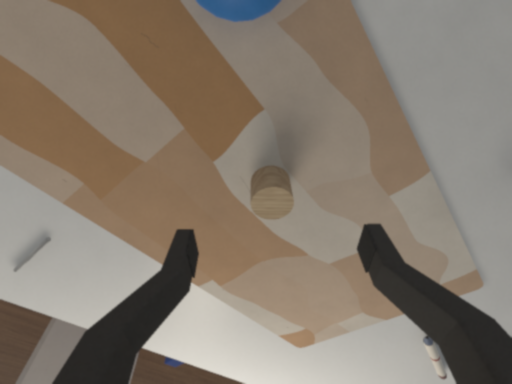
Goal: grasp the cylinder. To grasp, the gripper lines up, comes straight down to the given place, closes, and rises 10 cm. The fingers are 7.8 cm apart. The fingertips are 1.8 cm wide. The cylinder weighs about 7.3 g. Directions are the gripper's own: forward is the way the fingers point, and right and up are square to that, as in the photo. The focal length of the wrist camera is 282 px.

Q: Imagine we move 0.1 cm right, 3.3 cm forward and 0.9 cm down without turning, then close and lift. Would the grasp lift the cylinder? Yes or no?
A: No
